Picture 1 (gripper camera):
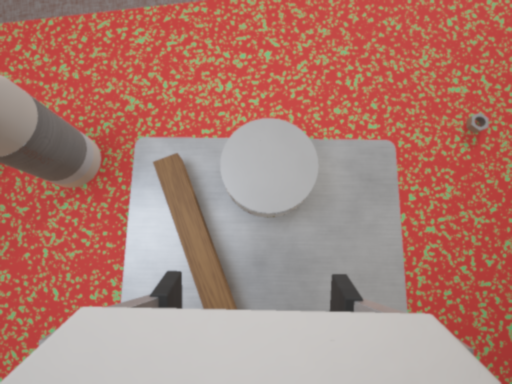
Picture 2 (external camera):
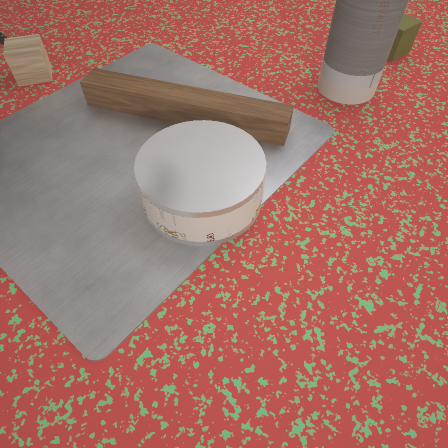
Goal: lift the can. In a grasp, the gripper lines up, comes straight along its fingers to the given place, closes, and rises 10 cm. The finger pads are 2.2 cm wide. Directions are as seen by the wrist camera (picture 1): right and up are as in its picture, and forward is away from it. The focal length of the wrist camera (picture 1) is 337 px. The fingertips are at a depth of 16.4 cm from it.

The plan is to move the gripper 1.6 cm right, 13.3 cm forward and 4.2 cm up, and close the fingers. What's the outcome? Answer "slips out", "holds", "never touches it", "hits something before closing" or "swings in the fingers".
hits something before closing

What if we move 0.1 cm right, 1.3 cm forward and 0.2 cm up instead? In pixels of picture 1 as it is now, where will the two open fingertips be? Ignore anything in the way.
[190, 283] and [326, 286]

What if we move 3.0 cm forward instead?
[194, 279] and [318, 281]

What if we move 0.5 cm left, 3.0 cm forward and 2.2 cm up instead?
[185, 241] and [310, 244]

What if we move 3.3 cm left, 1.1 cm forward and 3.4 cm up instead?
[123, 223] and [261, 226]
